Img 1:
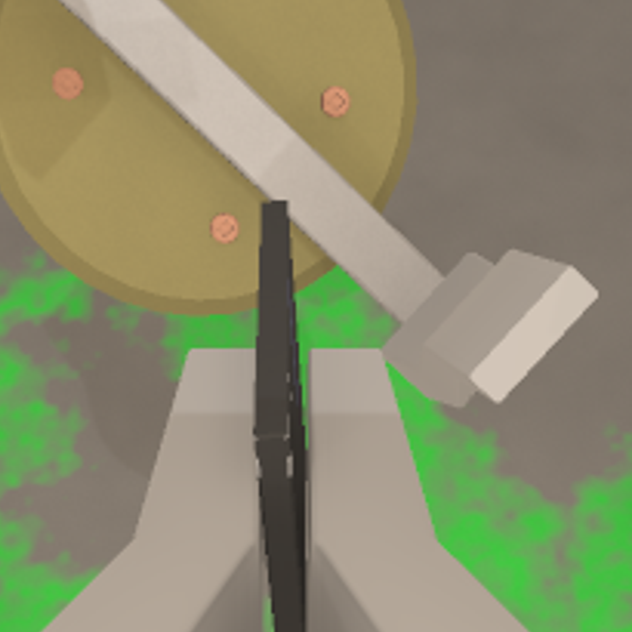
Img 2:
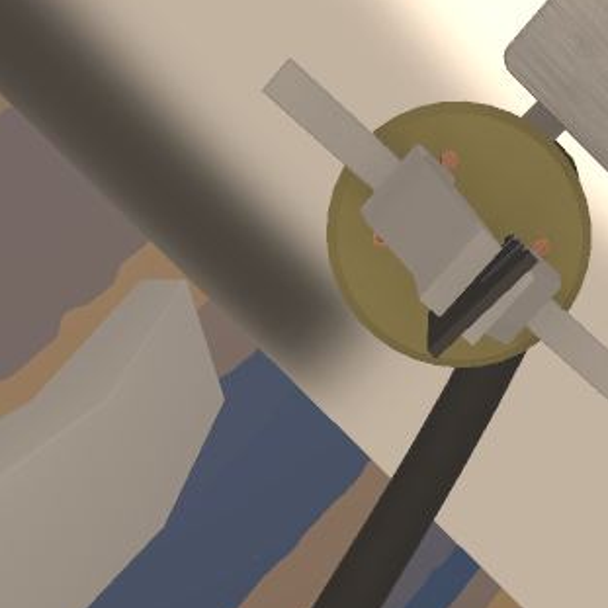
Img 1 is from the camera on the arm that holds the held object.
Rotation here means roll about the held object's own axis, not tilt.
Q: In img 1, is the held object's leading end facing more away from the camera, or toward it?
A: Away

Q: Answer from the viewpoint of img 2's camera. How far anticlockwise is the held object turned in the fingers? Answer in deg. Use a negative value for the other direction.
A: -4
